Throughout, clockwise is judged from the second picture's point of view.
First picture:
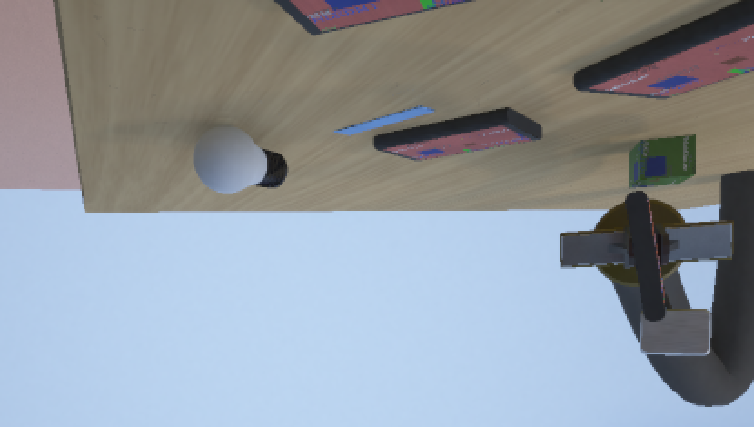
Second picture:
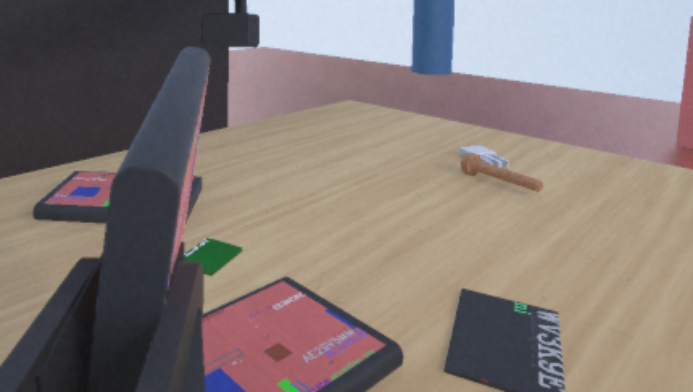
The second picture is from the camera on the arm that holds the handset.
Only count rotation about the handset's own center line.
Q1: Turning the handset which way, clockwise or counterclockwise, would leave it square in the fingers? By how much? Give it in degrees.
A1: Counterclockwise, 8.5°
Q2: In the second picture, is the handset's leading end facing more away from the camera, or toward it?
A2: Away
